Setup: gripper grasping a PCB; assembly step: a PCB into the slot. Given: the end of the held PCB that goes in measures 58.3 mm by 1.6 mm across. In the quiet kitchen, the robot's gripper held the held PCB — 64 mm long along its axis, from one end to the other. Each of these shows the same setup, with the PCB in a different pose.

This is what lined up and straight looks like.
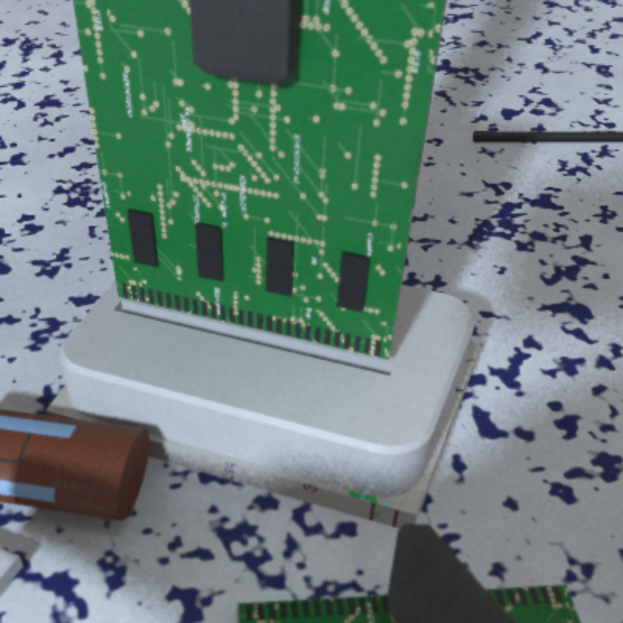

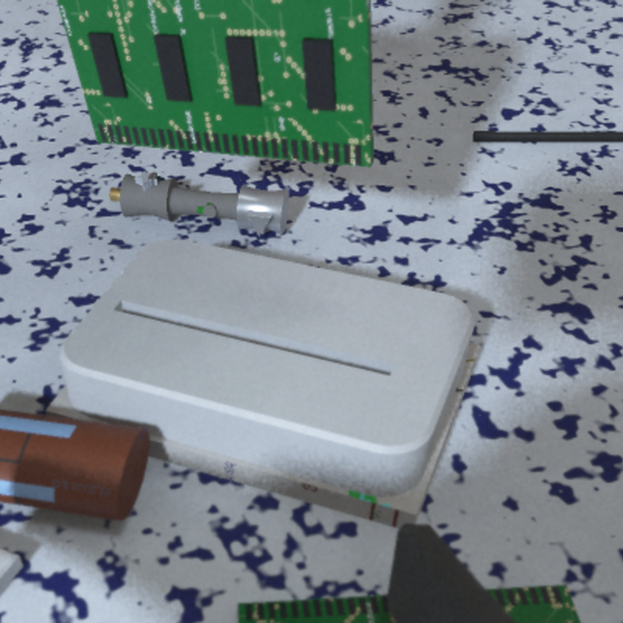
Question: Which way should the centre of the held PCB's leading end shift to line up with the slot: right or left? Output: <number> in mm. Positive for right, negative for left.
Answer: +4
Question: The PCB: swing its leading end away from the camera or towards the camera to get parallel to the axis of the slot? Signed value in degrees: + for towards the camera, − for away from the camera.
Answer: +1
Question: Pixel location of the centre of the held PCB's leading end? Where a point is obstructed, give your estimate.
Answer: (226, 152)
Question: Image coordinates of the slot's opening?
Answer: (248, 335)
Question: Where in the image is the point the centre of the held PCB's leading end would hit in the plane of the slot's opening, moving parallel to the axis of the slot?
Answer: (229, 283)
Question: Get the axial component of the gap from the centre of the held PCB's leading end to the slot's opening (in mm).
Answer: 29 mm

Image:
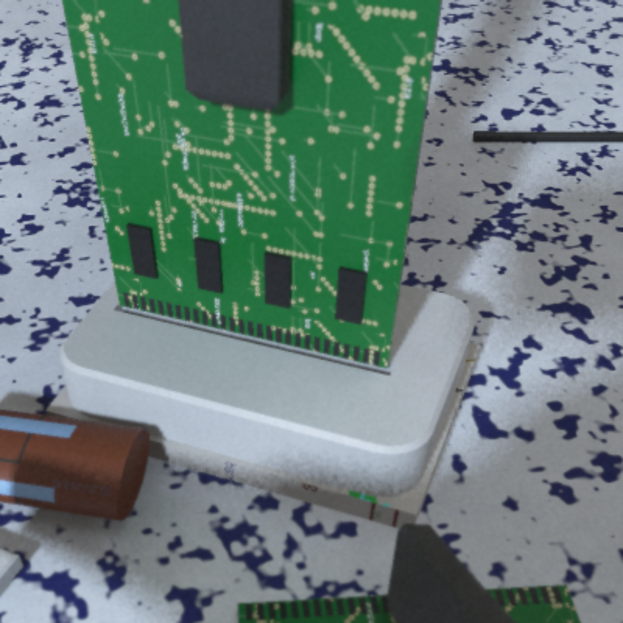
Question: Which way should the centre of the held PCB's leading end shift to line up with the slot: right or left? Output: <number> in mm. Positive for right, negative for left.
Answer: 0
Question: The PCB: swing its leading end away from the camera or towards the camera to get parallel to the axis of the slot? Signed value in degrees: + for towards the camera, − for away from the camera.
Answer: +3
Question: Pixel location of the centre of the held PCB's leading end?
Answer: (248, 334)
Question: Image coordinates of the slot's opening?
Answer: (248, 335)
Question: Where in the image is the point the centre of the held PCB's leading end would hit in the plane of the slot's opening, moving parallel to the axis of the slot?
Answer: (248, 335)
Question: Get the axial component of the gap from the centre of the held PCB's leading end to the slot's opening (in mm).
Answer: 0 mm

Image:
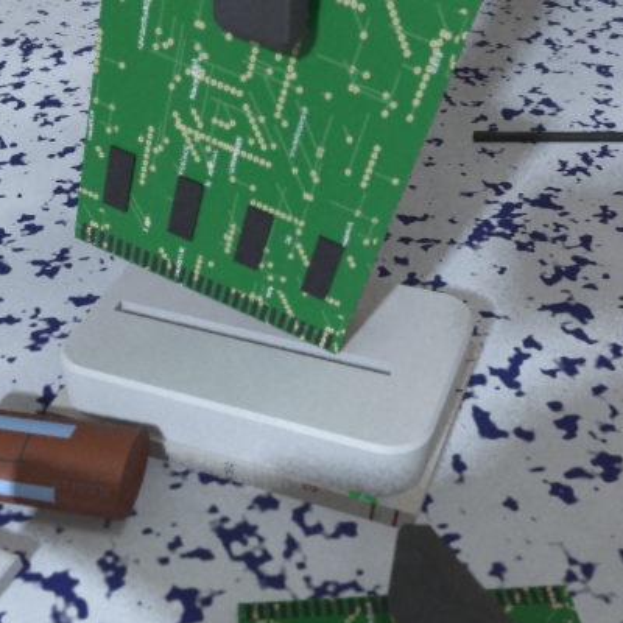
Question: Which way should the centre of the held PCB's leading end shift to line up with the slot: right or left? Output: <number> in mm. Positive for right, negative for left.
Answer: +9
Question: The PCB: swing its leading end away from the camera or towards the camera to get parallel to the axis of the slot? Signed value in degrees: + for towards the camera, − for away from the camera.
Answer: -3
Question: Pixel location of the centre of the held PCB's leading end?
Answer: (204, 293)
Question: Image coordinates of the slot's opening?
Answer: (248, 335)
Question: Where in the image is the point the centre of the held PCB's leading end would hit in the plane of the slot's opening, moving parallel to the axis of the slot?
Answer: (205, 324)
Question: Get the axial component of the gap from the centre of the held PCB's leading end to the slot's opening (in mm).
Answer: 7 mm

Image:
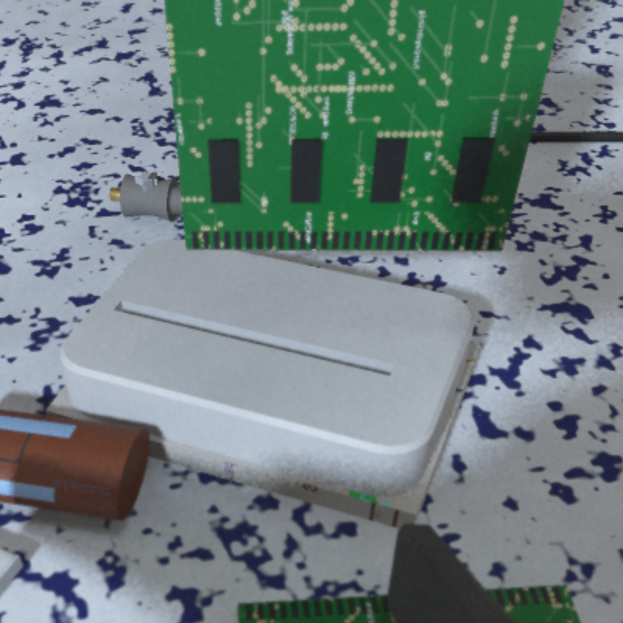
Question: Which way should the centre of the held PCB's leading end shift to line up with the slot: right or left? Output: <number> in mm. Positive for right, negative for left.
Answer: -17
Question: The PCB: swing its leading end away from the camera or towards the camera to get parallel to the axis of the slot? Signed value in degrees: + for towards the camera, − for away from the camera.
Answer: 0
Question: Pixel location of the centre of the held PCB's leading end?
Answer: (341, 248)
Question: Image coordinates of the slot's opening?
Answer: (248, 335)
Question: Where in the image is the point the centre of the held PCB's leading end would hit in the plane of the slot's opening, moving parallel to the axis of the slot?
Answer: (333, 329)
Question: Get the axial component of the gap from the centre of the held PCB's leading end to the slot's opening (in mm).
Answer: 18 mm

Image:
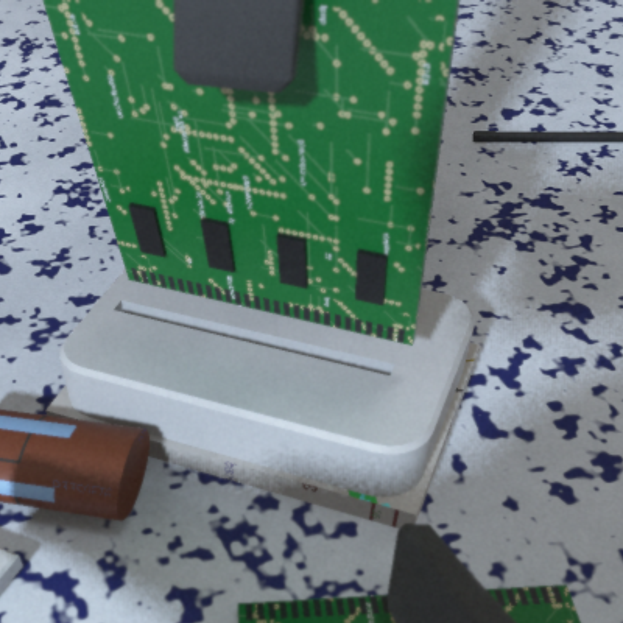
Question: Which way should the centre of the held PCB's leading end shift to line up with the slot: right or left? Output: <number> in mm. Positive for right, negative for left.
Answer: -3
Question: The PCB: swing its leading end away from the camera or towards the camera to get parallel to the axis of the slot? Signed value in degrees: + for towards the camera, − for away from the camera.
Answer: +13
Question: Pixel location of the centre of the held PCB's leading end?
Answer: (265, 308)
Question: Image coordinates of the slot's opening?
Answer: (248, 335)
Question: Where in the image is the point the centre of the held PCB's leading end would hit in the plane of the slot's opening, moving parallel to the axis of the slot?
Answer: (264, 346)
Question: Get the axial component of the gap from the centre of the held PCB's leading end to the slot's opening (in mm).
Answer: 9 mm

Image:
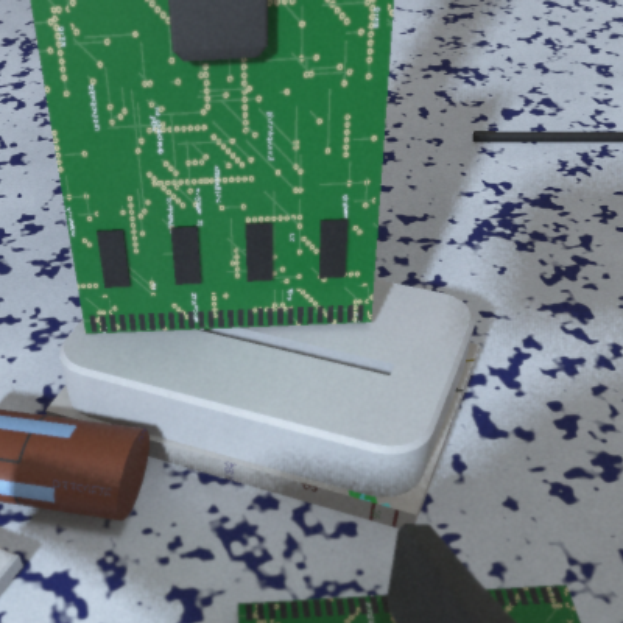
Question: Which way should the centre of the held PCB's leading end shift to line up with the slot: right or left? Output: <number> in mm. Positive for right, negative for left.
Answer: +4
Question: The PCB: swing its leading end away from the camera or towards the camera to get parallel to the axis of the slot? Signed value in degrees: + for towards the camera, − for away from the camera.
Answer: -12
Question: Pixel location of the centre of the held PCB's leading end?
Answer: (227, 327)
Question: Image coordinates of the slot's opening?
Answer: (248, 335)
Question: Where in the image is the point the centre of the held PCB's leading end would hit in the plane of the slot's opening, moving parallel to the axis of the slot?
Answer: (227, 330)
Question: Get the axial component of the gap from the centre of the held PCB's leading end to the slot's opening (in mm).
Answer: 1 mm

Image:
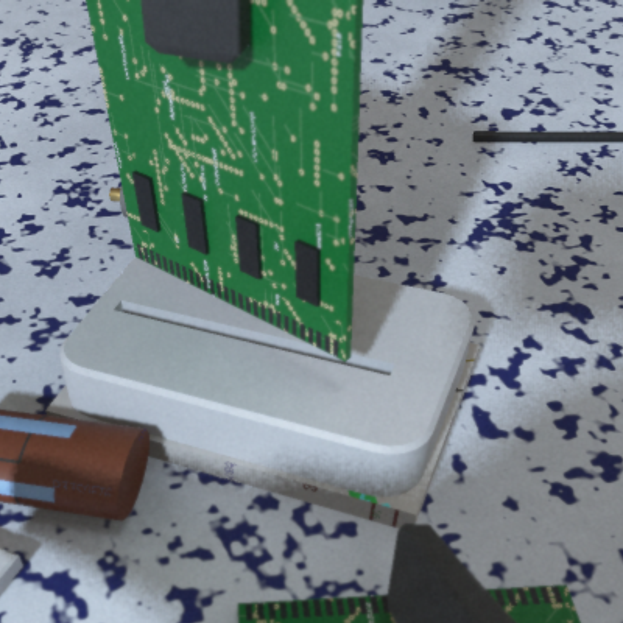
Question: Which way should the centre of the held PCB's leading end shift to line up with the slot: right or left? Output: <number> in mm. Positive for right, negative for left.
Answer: +3
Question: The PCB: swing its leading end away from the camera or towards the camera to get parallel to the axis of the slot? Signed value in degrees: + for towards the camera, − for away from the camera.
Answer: -1
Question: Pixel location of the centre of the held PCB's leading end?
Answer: (234, 303)
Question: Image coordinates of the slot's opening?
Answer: (248, 335)
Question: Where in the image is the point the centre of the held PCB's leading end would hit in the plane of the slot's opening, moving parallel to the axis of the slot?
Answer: (234, 327)
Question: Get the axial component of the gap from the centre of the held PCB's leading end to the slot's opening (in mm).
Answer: 6 mm
